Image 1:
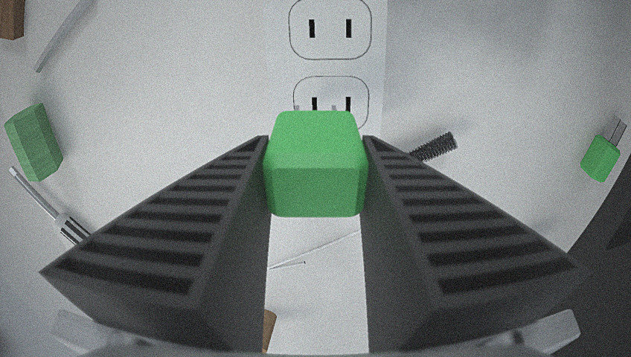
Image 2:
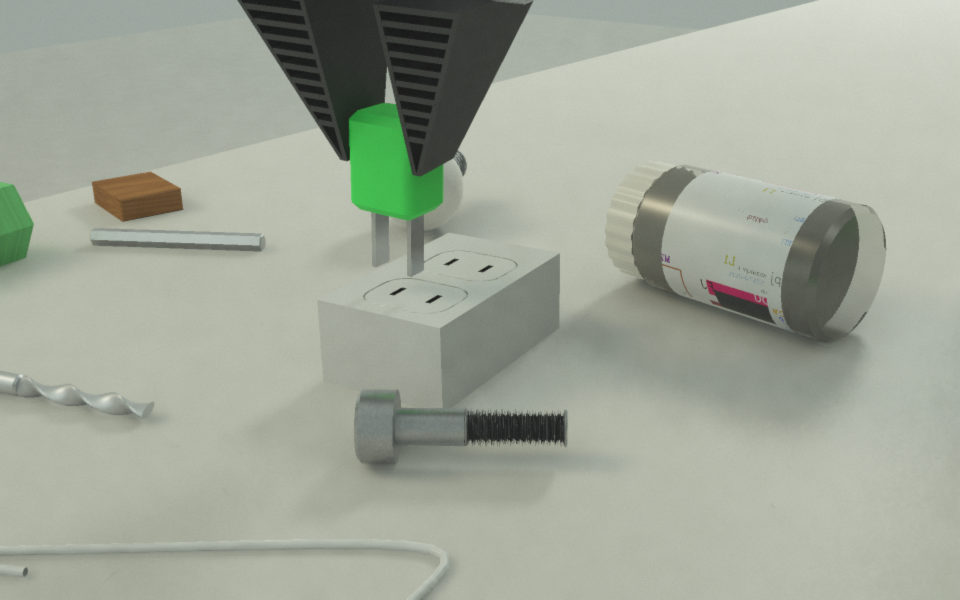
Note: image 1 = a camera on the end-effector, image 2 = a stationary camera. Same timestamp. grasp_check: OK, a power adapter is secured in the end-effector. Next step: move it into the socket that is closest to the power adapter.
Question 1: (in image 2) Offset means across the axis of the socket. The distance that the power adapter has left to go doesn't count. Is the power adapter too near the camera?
No

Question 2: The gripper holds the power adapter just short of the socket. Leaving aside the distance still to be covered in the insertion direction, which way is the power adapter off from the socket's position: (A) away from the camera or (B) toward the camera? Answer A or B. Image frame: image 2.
A

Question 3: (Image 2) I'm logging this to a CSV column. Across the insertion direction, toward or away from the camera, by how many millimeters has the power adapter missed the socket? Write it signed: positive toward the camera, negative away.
-3

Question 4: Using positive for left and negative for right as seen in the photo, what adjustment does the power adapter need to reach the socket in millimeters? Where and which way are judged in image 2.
-5 mm

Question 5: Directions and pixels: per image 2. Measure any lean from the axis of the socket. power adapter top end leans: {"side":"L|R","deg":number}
{"side":"R","deg":2}

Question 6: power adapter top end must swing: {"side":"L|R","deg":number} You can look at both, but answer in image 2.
{"side":"L","deg":2}

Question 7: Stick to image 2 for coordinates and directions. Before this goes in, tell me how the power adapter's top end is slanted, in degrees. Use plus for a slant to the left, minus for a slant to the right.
-2°
